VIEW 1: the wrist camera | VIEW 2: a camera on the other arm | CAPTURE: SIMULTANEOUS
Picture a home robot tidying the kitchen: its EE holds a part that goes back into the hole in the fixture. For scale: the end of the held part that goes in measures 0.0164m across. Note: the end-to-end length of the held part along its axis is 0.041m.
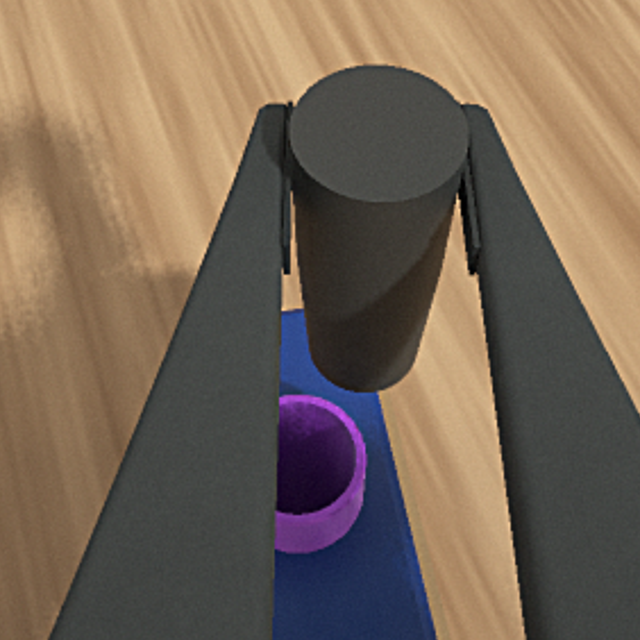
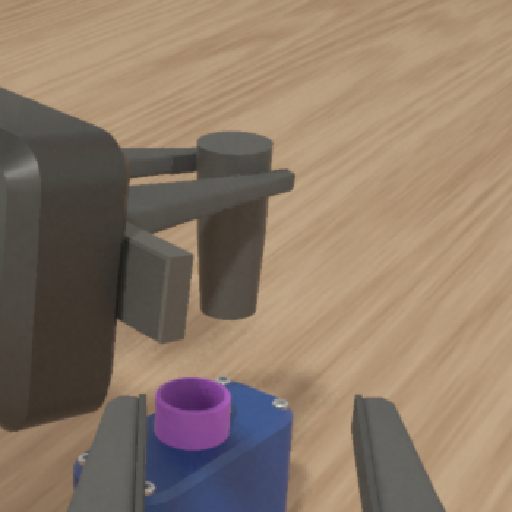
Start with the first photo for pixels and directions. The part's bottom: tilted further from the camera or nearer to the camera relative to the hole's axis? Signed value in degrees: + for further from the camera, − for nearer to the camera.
0.0

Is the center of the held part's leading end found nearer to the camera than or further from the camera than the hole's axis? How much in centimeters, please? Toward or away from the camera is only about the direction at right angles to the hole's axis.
Further, 0.4 cm
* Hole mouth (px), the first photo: (297, 456)
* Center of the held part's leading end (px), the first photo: (363, 342)
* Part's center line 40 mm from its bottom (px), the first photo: (378, 138)
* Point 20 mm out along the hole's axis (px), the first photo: (296, 390)
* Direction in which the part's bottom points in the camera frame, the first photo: [0.00, 0.65, 0.76]
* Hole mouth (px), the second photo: (192, 394)
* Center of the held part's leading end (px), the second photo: (228, 308)
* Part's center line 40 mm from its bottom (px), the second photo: (234, 148)
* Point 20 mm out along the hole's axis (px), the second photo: (194, 324)
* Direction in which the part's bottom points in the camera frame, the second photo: [-0.02, 0.86, 0.50]
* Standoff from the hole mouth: 2.6 cm
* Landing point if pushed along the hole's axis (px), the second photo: (224, 403)
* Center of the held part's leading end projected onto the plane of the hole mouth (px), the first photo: (356, 434)

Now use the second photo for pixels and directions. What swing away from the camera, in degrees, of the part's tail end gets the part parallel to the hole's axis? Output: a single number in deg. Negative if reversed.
0.0
